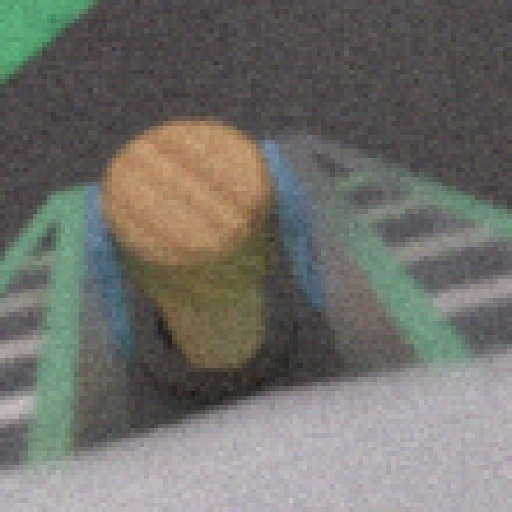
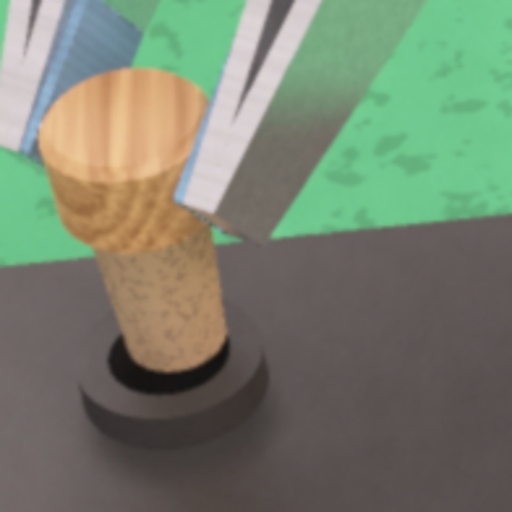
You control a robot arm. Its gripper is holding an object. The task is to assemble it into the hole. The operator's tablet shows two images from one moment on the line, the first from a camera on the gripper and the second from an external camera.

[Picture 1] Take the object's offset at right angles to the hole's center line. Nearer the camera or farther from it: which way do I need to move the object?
Farther from it.
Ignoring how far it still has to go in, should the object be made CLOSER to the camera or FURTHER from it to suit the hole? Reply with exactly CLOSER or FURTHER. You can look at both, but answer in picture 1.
FURTHER
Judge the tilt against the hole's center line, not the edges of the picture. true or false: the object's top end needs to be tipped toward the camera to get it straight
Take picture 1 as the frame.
true
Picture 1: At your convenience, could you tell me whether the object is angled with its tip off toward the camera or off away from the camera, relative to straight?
Toward
